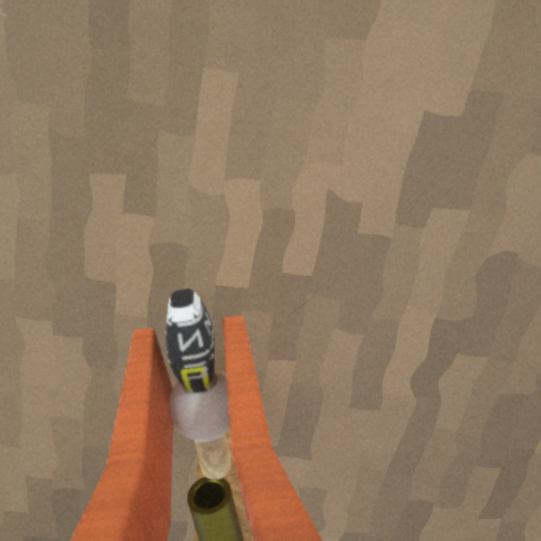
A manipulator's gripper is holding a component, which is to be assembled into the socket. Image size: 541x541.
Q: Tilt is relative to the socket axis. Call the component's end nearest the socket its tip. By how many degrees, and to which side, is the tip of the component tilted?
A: 2° to the left
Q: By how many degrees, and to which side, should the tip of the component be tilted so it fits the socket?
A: 2° to the right
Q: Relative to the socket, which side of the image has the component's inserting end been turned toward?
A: Left
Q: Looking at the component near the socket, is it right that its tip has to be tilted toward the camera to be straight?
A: Yes
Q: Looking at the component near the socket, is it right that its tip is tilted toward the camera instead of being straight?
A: No
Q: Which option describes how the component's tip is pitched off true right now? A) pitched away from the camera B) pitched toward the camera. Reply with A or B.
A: A
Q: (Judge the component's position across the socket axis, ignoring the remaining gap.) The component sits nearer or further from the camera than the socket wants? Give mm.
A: Nearer, 3.4 mm.
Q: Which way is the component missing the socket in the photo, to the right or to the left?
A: It's missing it to the right.
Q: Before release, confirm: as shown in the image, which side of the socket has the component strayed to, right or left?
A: Right
